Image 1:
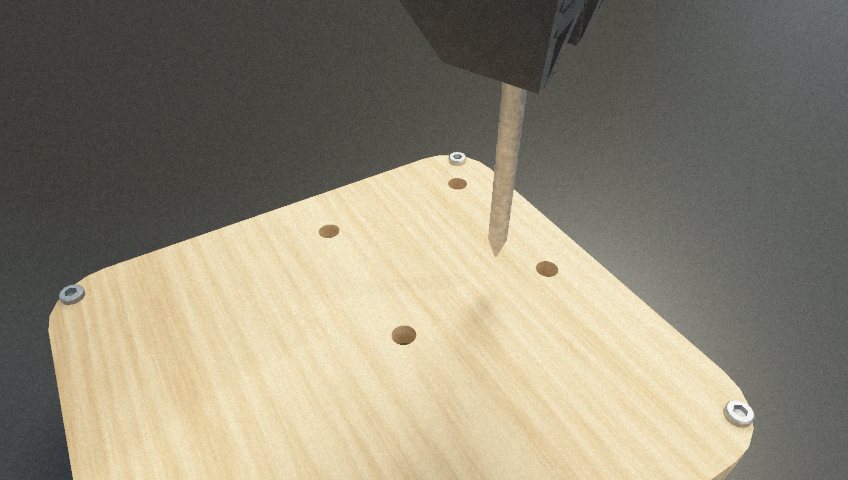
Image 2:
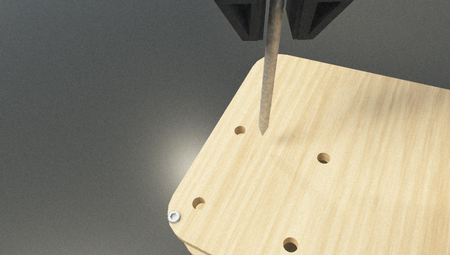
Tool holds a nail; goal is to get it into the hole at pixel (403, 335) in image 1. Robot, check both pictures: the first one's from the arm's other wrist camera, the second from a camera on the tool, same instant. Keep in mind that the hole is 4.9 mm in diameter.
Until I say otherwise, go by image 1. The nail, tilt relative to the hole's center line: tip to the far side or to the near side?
Far side
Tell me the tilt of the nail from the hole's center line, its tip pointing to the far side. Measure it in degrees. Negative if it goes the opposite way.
+8
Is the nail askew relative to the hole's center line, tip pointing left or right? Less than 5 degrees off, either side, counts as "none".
none
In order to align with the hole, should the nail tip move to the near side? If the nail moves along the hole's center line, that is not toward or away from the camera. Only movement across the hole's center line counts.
Yes
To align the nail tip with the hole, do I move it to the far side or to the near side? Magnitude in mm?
Near side, 15.9 mm
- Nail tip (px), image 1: [495, 255]
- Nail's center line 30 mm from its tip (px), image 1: [508, 144]
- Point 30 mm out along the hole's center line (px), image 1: [399, 217]
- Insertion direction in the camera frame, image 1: [0.01, 0.74, 0.67]
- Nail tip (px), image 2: [262, 135]
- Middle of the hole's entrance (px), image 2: [323, 158]
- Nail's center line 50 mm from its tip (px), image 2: [275, 19]
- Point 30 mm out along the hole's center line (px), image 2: [333, 107]
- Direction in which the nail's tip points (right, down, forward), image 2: [0.02, 0.64, 0.76]
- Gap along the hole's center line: 7.2 mm
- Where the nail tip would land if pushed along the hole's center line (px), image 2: [263, 145]
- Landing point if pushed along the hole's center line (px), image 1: [492, 280]
